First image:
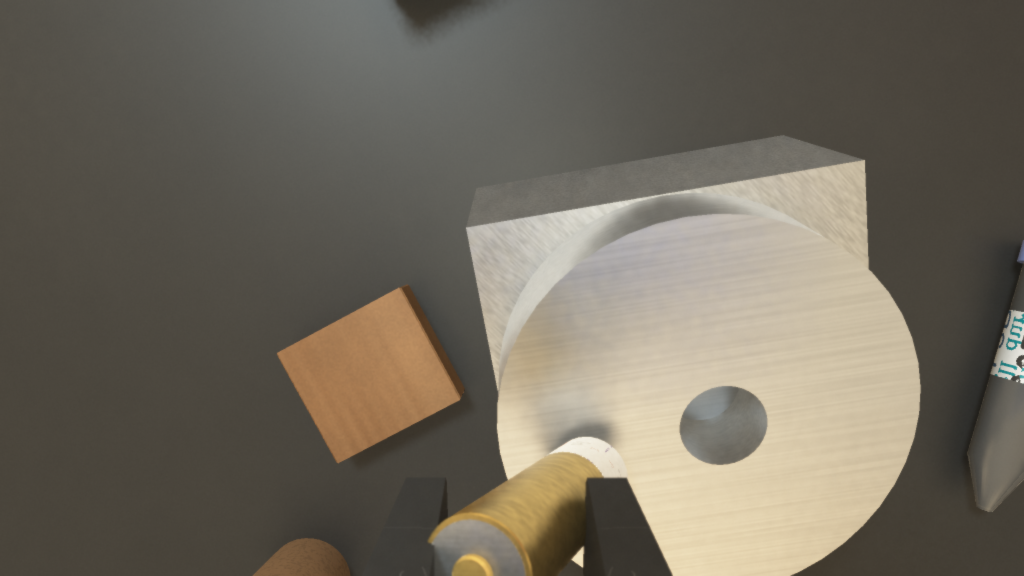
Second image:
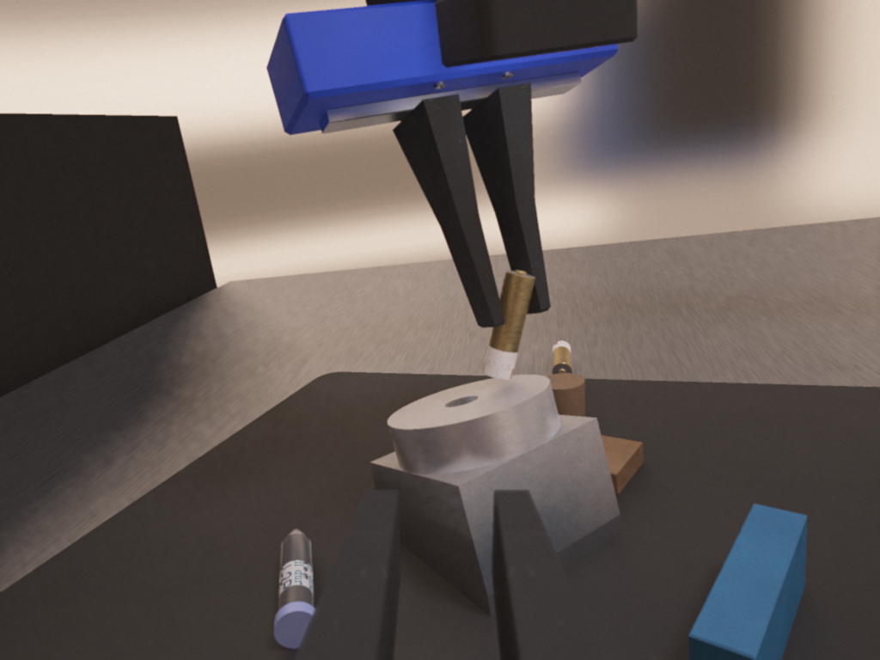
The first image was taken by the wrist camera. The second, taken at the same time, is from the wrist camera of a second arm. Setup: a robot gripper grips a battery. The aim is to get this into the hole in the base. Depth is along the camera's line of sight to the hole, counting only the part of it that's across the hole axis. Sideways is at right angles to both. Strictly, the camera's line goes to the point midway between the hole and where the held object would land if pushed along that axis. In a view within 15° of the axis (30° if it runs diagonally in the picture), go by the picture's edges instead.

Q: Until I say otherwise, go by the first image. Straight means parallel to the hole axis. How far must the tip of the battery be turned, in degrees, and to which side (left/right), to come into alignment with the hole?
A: 14 degrees, left

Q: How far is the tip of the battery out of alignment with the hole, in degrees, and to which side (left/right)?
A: 14 degrees, right

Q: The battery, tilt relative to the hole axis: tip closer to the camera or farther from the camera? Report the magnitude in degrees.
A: 23° farther
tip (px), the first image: (589, 476)
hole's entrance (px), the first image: (723, 426)
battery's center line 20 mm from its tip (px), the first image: (554, 506)
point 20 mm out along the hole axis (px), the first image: (757, 485)
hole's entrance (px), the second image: (461, 401)
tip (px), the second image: (497, 374)
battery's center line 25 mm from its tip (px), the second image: (508, 325)
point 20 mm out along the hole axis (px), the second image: (450, 359)
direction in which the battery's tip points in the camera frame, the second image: [-0.20, 0.96, 0.20]
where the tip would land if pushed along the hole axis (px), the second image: (499, 384)
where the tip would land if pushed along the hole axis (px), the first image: (587, 463)

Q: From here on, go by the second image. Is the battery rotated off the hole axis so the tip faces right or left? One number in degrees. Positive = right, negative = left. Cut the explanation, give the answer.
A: -26

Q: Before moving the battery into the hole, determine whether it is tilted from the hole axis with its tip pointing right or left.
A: left
